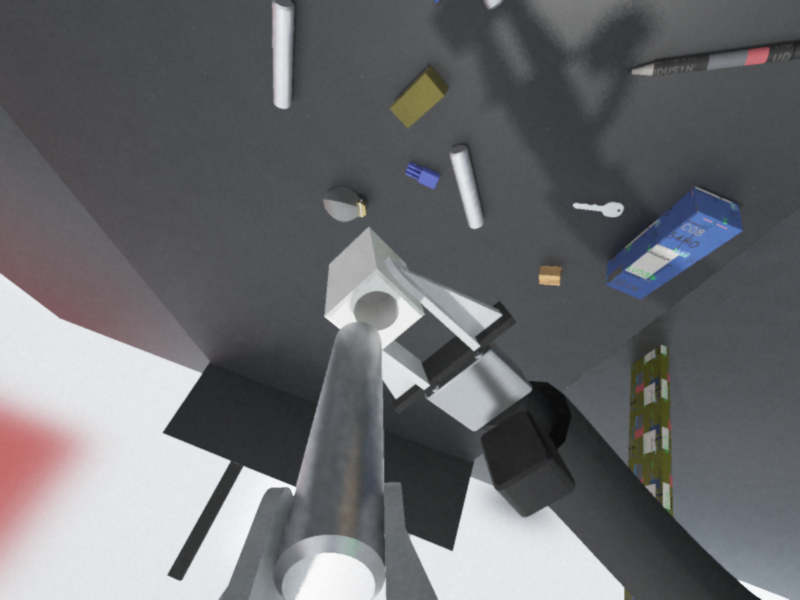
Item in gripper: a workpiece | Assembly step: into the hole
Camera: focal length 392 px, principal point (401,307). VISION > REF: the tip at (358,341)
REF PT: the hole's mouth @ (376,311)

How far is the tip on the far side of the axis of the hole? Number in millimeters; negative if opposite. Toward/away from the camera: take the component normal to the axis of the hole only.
7.5

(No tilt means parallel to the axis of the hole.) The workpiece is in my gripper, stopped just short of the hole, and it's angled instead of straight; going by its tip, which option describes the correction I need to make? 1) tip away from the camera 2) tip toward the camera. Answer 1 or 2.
2

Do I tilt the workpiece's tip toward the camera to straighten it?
Yes.

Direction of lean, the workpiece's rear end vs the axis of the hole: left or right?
Left

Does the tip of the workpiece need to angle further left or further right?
Further left
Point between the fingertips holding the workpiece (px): (339,503)
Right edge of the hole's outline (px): (399,309)
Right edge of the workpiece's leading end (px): (377,340)
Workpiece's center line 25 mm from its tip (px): (355,367)
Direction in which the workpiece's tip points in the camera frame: [-0.05, -0.32, 0.95]
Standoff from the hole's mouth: 12.7 mm
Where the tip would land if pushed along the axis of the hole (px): (357,327)
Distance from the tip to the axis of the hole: 12.2 mm
